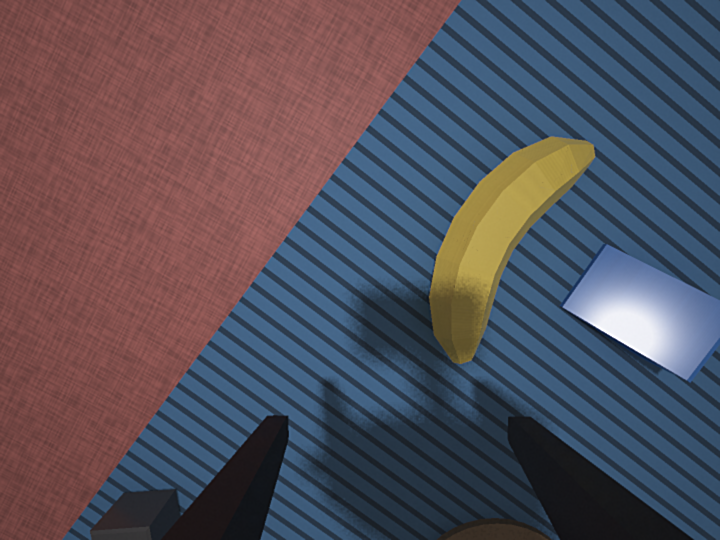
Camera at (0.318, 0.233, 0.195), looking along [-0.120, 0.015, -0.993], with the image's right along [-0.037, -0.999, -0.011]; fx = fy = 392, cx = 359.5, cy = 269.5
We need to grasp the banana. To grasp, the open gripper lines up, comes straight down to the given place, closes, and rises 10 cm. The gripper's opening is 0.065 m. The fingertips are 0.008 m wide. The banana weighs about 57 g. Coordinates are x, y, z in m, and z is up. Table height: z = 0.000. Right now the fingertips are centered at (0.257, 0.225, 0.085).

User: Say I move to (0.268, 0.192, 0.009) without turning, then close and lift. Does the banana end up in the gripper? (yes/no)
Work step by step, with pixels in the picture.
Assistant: Open fingertips: (385, 322) and (520, 322)
Their height above the table: 0.009 m
Way in: clear.
The fingers overlap it by 0.015 m from their tips.
Width at the pads: 0.026 m
Once gripped, the pads press on it about 10° from head-on.
Weight: about 57 g
Center of mass: (493, 240), 0.043 m horizontally from the middle of where it's gripped
The pads can hold that.
Answer: yes

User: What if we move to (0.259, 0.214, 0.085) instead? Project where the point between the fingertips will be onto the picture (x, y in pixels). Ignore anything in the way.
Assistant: (435, 419)

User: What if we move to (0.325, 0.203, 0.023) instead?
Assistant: (434, 202)

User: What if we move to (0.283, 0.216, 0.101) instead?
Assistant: (439, 363)

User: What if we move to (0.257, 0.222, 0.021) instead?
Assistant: (392, 354)
